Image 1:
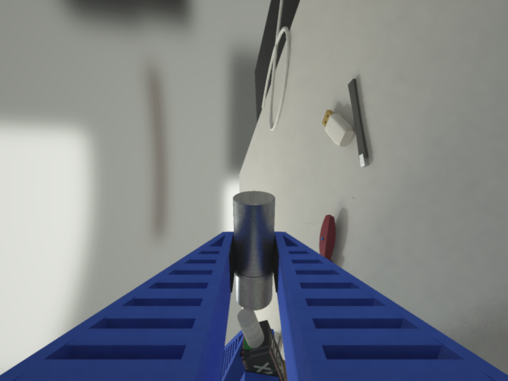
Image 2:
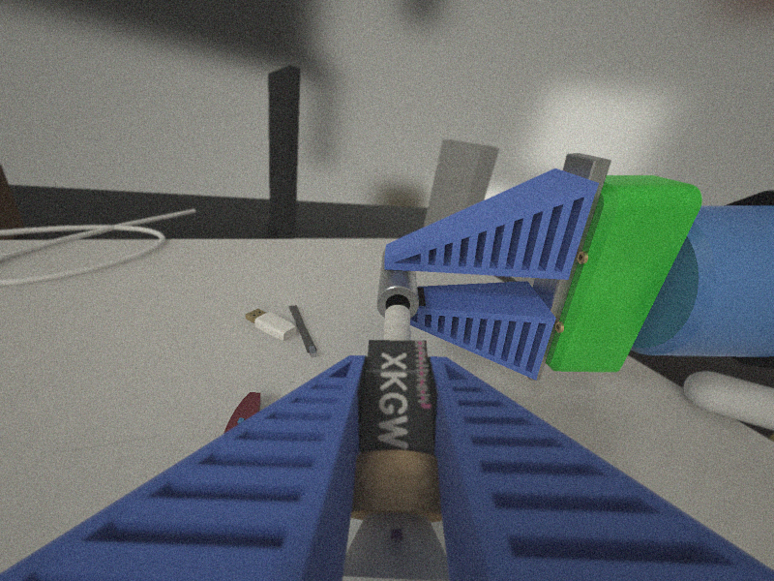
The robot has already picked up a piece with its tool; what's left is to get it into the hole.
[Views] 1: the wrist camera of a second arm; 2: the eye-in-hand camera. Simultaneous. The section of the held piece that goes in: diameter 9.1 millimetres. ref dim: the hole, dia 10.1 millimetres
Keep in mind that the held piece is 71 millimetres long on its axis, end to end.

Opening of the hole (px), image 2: [397, 305]
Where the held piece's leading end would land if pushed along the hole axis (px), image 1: [245, 295]
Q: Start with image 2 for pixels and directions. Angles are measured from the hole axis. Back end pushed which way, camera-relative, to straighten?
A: Toward the camera.
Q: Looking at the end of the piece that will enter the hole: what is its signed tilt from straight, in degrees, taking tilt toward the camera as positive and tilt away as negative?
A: 18°
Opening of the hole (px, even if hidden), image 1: [254, 295]
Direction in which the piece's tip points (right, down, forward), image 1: [-0.31, -0.91, -0.27]
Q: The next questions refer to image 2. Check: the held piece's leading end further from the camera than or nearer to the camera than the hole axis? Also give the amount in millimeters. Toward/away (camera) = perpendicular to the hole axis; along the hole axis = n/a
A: 4.2 mm nearer
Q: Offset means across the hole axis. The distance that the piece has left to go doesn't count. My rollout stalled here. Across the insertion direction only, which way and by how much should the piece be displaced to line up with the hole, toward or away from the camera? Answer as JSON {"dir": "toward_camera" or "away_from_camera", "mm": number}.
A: {"dir": "away_from_camera", "mm": 4.2}
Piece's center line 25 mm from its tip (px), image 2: [397, 375]
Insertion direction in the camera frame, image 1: [0.00, -0.96, -0.29]
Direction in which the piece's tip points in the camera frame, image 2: [0.03, -0.74, 0.67]
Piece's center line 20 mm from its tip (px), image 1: [257, 343]
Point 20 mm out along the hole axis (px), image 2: [397, 335]
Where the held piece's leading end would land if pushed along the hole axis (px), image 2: [397, 296]
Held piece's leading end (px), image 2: [397, 312]
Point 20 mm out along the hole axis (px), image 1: [254, 327]
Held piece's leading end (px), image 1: [245, 314]
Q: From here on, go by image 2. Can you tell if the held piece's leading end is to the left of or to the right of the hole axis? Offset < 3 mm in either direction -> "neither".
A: neither
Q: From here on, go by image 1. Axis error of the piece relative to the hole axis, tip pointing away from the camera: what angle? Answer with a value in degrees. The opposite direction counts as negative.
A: 1
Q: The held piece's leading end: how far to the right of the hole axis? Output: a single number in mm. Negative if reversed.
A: -4.2
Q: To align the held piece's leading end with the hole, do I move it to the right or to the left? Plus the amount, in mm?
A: 4.2 mm right
